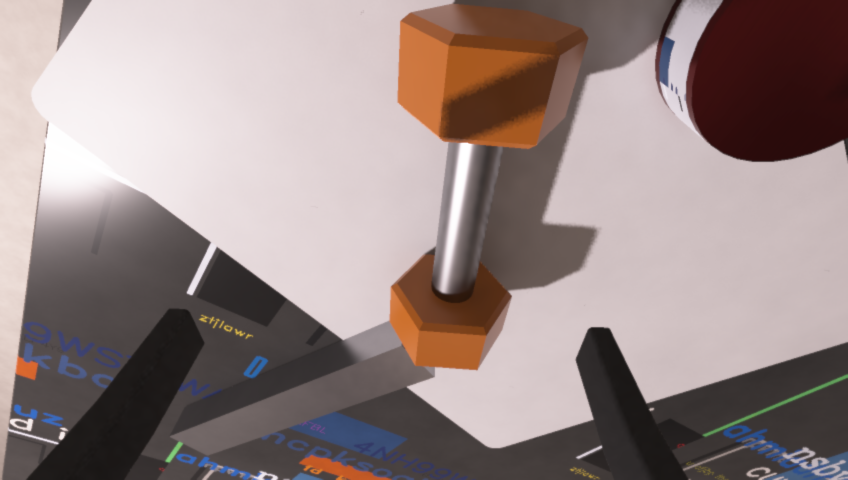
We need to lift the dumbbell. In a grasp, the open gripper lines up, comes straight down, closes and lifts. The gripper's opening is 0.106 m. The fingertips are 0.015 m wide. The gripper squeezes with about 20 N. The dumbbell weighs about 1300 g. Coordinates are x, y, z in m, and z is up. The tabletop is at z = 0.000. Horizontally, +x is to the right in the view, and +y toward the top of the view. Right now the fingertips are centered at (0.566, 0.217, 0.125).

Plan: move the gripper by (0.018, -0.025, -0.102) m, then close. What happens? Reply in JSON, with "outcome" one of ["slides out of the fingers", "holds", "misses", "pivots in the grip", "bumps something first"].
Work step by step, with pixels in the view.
Open fingertips: (343, 203) and (553, 212)
Their height above the table: 0.024 m
Way in: clear.
The fingers overlap it by 0.018 m from their tips.
Width at the pads: 0.024 m
Once gripped, the pads press on it head-on.
Weight: about 1300 g
Center of mass: (464, 215), 0.001 m horizontally from the middle of where it's gripped
The pads can hold that.
Answer: {"outcome": "holds"}
